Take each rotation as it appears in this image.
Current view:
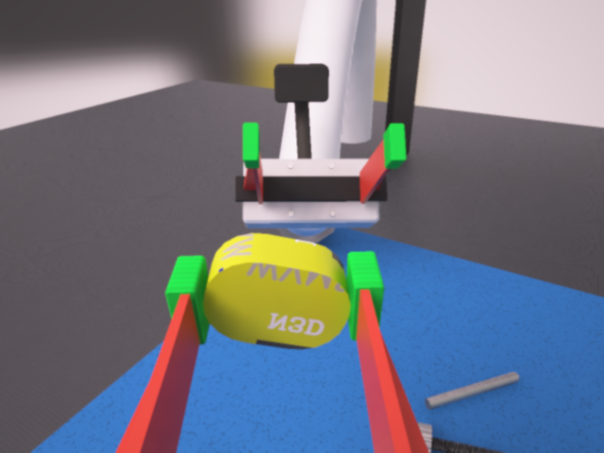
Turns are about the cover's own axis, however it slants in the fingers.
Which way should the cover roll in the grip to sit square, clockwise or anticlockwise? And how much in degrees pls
Anticlockwise, 14 degrees
